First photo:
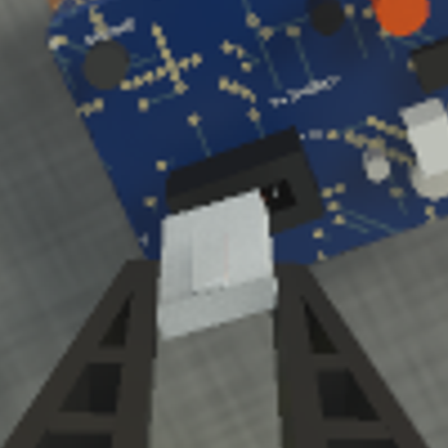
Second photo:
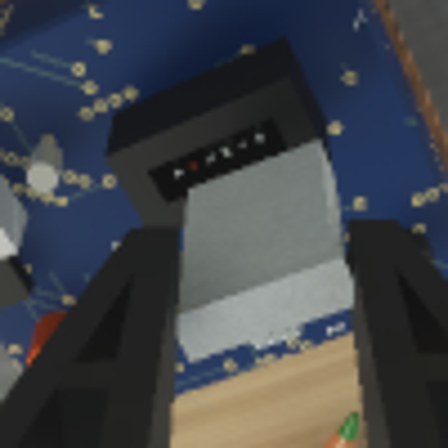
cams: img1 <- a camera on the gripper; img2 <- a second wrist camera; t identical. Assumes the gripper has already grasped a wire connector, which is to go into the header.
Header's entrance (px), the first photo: [245, 208]
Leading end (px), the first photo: [216, 216]
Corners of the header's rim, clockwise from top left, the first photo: [194, 211], [286, 178], [297, 204], [205, 237]
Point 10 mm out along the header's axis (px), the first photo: [247, 235]
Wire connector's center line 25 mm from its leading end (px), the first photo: [216, 301]
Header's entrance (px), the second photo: [218, 161]
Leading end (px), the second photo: [260, 181]
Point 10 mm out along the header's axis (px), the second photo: [216, 206]
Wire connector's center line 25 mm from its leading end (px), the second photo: [264, 302]
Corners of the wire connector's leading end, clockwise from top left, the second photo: [188, 188], [319, 138], [334, 174], [204, 222]
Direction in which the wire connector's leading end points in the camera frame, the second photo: [0.05, -0.49, 0.87]
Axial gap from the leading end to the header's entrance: 4.1 mm
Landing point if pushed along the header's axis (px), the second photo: [260, 163]
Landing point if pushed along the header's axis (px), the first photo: [216, 205]

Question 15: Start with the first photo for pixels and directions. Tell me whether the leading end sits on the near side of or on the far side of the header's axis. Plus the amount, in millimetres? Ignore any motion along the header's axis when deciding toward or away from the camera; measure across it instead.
Near side, 0.7 mm

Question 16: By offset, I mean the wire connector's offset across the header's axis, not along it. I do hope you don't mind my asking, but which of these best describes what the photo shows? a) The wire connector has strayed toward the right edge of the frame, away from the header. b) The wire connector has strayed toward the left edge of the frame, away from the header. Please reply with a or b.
b

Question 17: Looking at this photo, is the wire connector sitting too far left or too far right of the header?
It's sitting too far left.

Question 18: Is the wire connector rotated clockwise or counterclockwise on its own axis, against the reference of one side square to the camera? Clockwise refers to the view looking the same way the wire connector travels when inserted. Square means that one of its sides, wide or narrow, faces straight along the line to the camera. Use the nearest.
Counterclockwise

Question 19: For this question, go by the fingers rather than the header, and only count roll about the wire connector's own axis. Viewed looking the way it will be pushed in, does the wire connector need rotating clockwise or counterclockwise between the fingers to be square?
clockwise

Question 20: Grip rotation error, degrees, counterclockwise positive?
+21°

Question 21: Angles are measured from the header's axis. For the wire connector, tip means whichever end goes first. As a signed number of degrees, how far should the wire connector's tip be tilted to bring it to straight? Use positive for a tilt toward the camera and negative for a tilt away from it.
-3°

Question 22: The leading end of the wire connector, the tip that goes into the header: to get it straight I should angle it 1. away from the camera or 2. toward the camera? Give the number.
1

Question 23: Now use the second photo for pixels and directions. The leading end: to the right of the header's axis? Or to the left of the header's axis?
Right

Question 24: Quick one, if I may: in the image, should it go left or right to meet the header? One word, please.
left
